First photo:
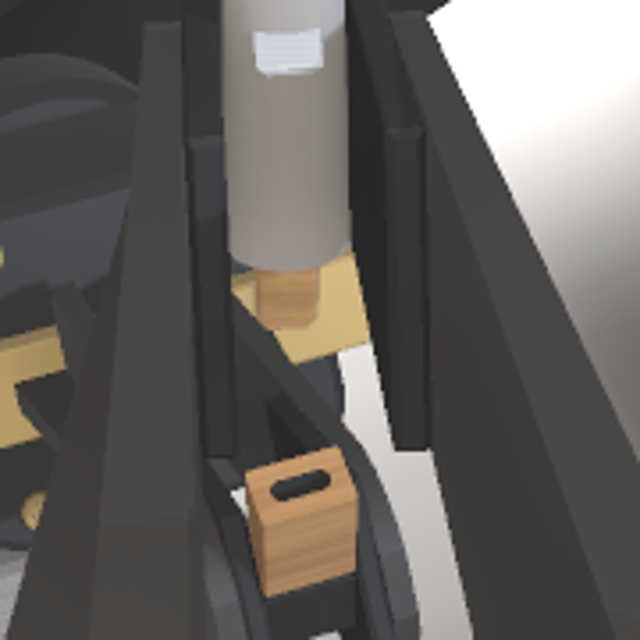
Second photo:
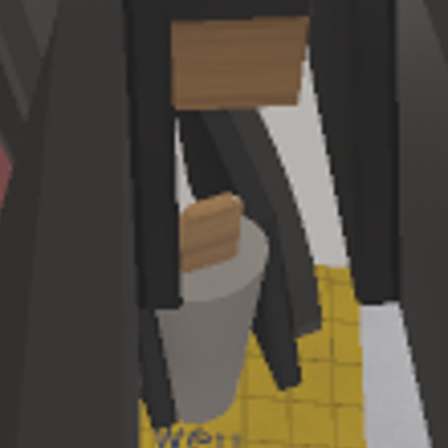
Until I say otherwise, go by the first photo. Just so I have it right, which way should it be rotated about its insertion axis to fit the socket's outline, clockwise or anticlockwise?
Anticlockwise
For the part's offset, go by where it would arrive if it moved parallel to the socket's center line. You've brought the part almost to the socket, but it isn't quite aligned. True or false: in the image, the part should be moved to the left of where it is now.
False
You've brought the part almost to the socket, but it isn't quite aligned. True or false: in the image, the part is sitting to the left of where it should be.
True
